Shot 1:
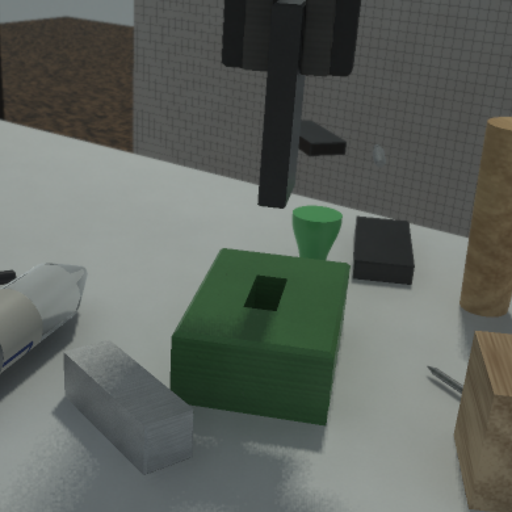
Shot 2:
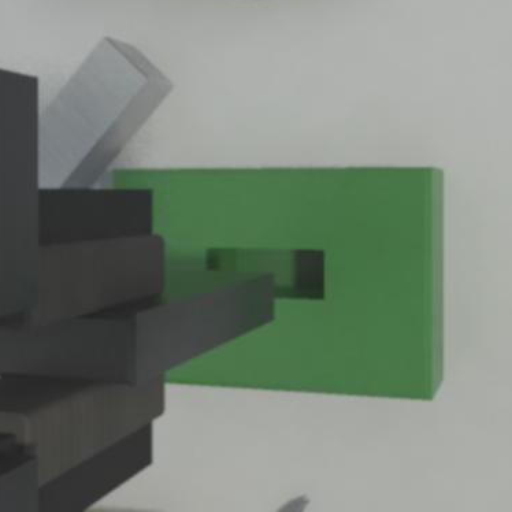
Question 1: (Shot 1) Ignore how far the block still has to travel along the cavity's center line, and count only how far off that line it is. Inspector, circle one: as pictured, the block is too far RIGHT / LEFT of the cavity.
Right
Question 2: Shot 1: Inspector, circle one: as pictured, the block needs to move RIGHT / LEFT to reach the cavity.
Left
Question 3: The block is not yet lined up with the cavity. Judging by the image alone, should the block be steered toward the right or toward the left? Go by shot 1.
Toward the left
